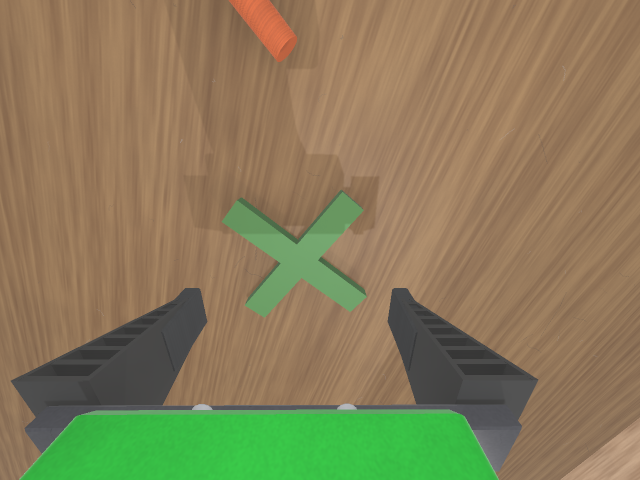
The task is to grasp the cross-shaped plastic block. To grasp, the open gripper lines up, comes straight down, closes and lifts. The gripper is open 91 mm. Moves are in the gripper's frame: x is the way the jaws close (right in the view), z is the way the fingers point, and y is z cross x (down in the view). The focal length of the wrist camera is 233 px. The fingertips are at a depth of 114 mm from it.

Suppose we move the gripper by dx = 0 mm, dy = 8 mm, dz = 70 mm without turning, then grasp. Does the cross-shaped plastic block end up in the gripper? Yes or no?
Yes

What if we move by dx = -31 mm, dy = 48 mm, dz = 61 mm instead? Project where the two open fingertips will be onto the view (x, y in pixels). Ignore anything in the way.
(210, 307) and (322, 307)

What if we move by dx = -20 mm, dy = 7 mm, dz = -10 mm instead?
(154, 331) and (350, 331)
